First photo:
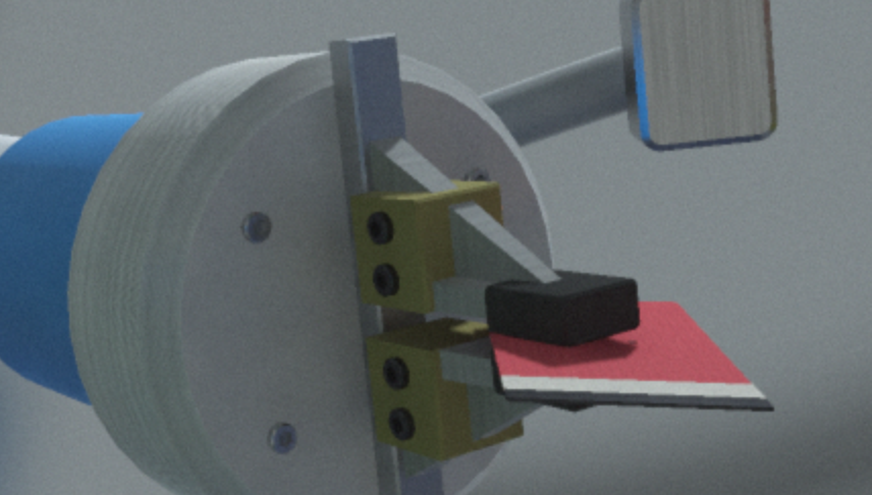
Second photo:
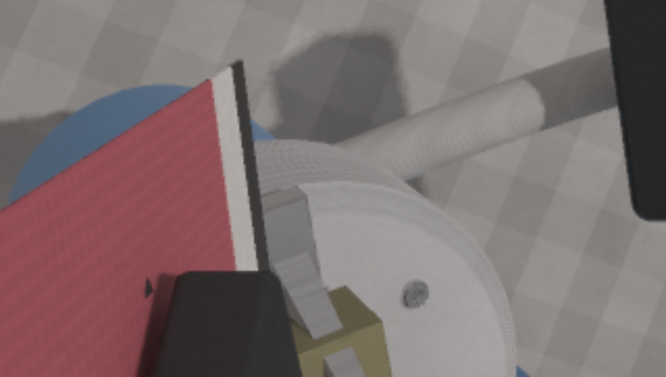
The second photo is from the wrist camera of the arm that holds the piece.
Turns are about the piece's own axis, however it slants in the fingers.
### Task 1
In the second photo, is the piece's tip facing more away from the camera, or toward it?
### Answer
Away
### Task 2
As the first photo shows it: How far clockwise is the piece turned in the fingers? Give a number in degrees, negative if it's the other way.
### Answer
7
